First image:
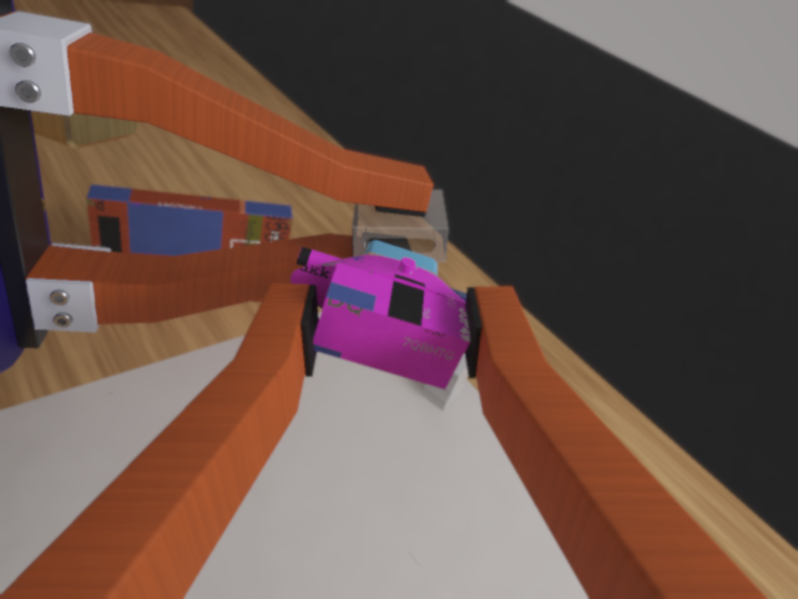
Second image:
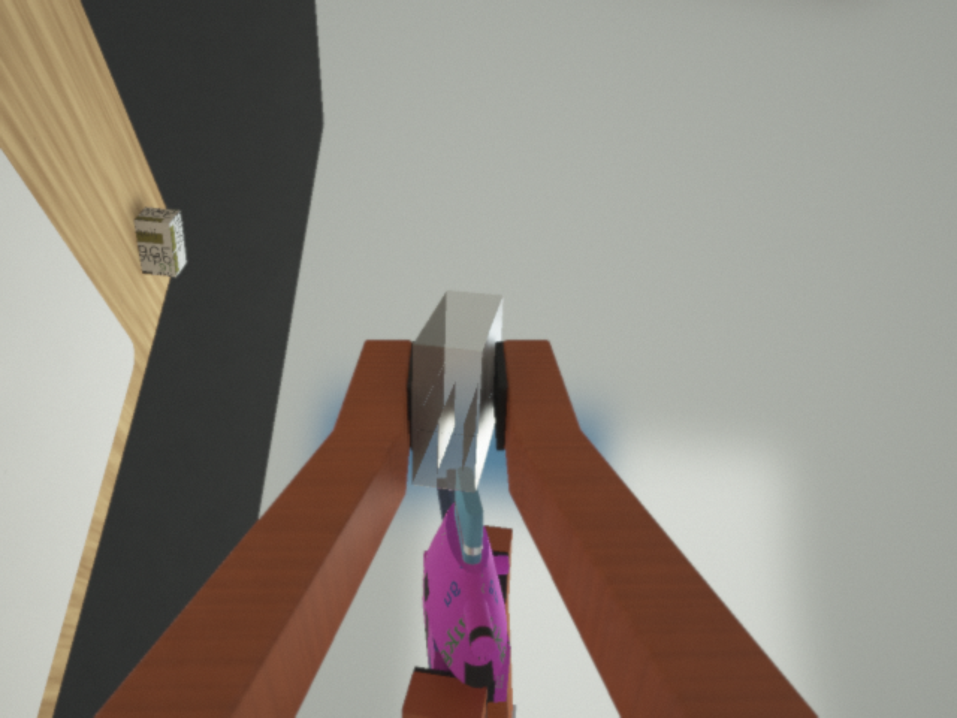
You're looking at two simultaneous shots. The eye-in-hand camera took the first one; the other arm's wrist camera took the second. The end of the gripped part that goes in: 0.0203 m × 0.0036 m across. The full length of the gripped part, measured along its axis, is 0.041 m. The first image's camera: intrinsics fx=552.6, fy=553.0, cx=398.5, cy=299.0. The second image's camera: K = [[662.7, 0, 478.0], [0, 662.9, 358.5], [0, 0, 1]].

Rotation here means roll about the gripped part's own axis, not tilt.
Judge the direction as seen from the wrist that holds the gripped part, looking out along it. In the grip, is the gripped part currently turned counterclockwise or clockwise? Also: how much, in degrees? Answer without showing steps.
Clockwise, 17 deg

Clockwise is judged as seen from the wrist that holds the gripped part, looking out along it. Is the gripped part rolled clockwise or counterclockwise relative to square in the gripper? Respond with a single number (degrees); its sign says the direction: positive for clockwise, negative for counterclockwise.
17

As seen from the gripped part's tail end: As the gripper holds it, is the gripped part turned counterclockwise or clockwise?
Clockwise

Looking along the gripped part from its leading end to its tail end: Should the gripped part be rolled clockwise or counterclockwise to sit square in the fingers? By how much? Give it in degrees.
Clockwise, 17 deg
